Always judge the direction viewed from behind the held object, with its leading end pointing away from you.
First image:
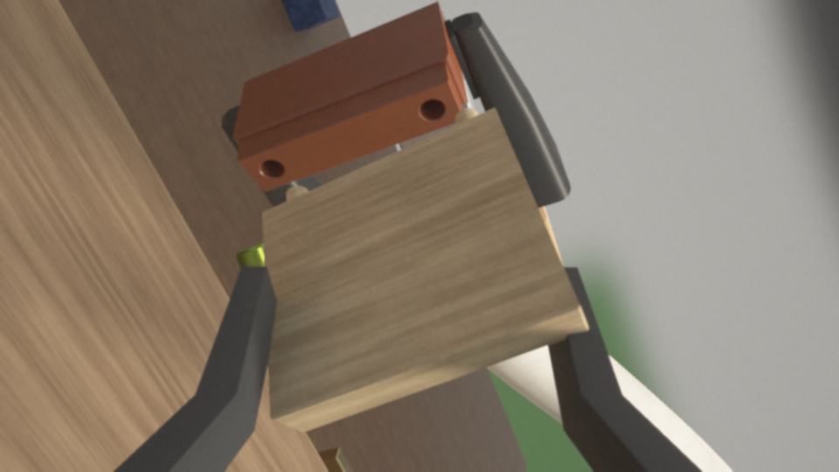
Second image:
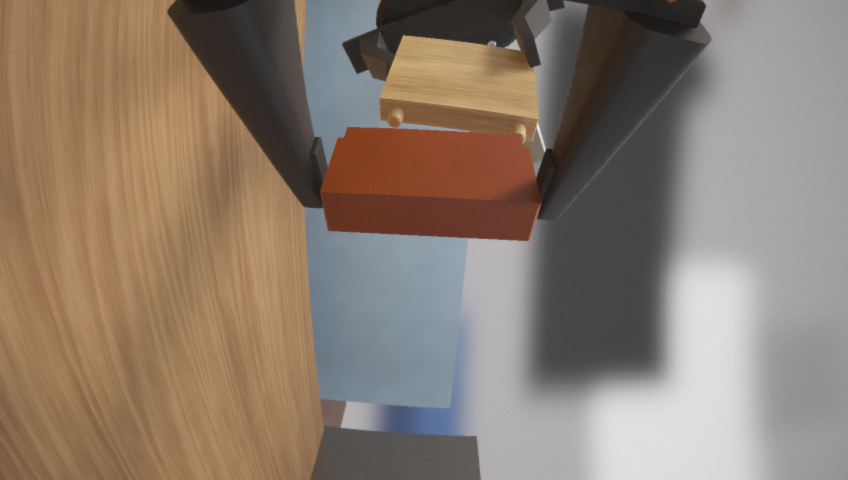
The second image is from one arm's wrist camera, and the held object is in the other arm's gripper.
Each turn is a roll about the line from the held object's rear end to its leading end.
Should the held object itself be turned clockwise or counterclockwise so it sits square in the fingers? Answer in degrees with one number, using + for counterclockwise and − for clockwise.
-23
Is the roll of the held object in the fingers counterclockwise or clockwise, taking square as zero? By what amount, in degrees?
counterclockwise, 23 degrees
